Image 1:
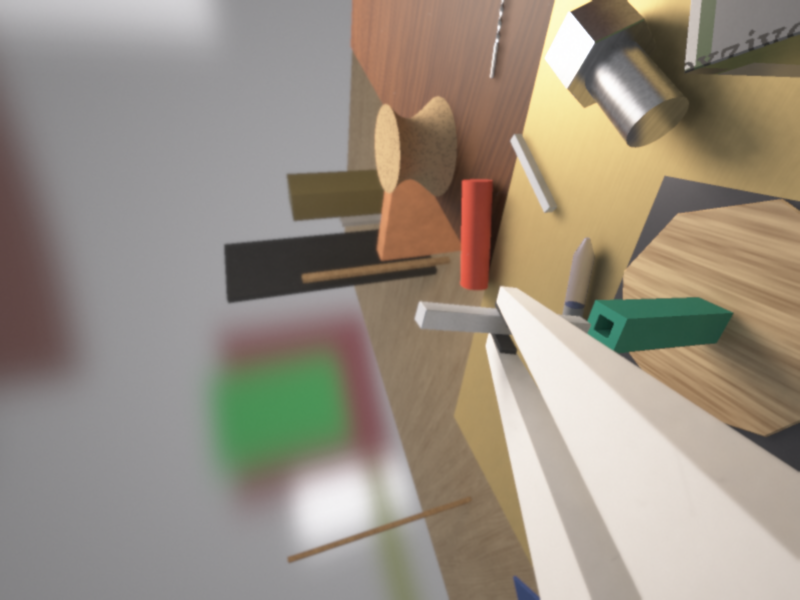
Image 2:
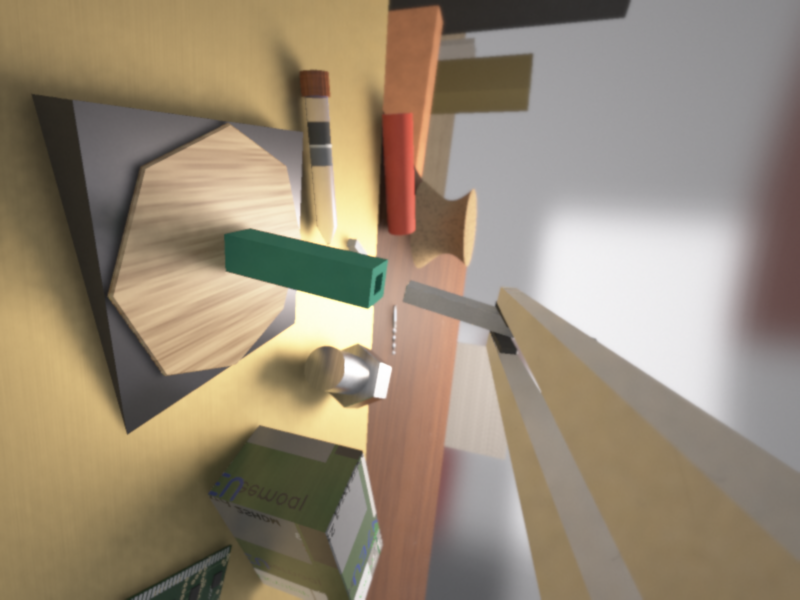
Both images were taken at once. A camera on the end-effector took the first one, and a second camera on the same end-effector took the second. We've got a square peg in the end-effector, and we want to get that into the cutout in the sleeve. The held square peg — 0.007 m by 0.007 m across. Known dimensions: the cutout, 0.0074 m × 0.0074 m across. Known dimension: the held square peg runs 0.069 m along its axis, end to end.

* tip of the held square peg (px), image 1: (582, 328)
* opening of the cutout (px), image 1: (603, 326)
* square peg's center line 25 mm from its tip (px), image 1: (529, 323)
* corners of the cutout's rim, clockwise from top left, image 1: (599, 314), (614, 323), (607, 339), (593, 329)
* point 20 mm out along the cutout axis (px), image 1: (564, 329)
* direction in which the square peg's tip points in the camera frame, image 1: [0.94, 0.09, 0.34]
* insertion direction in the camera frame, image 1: [0.94, -0.02, 0.35]
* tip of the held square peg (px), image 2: (406, 290)
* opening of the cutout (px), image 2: (378, 283)
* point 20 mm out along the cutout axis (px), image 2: (428, 296)
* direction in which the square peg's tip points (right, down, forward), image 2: [-0.94, -0.31, 0.16]
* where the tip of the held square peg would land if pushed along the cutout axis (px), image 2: (378, 283)
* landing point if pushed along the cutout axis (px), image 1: (603, 326)
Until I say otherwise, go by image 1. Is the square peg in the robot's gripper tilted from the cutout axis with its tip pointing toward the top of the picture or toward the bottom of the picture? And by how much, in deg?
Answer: down, 6 degrees
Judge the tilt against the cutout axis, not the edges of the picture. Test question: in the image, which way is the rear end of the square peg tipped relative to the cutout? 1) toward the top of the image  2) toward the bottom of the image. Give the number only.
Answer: 1
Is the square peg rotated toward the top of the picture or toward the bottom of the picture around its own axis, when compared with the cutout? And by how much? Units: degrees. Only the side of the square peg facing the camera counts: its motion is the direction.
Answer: up, 2 degrees
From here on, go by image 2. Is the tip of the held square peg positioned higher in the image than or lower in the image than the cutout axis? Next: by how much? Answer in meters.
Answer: 0.0000 m
